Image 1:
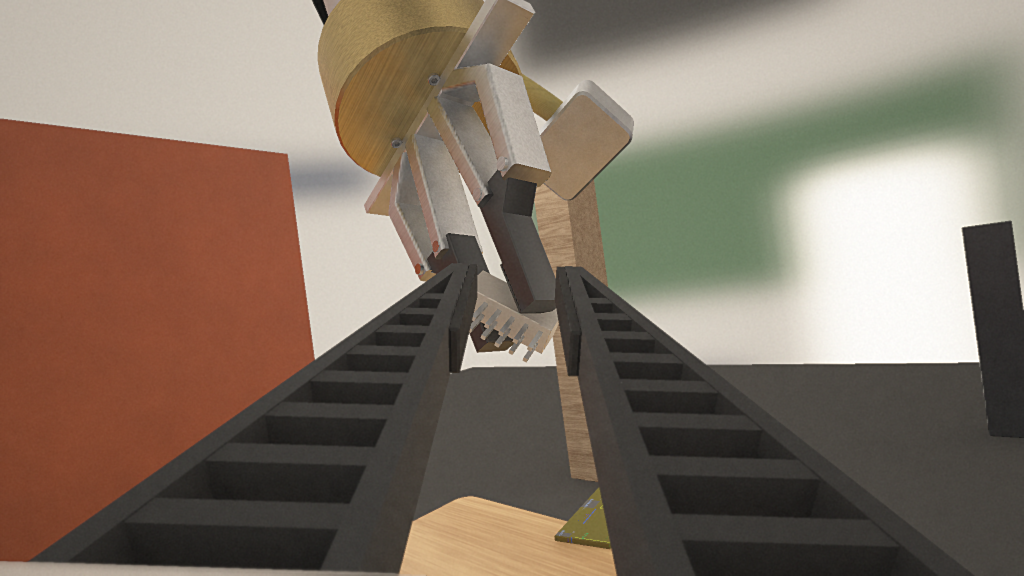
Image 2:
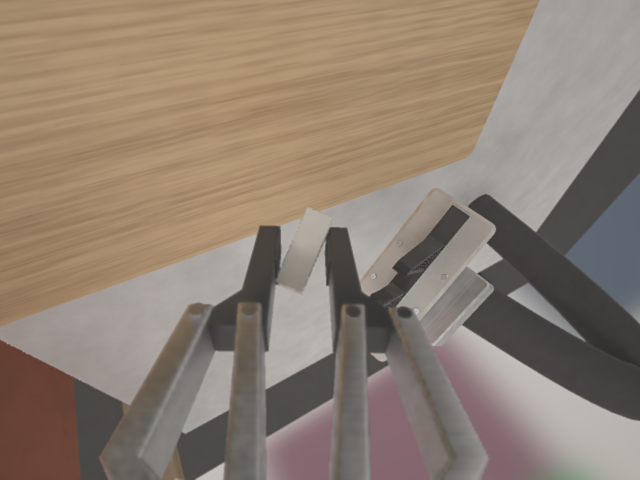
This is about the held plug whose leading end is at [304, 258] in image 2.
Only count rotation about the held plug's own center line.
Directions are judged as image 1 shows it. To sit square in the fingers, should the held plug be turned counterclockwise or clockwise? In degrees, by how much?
Clockwise, 21°

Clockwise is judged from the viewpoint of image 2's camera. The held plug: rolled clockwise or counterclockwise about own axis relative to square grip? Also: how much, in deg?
Clockwise, 21°

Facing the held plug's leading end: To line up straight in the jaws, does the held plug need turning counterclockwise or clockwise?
Clockwise

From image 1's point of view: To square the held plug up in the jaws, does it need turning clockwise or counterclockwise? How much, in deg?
Clockwise, 21°
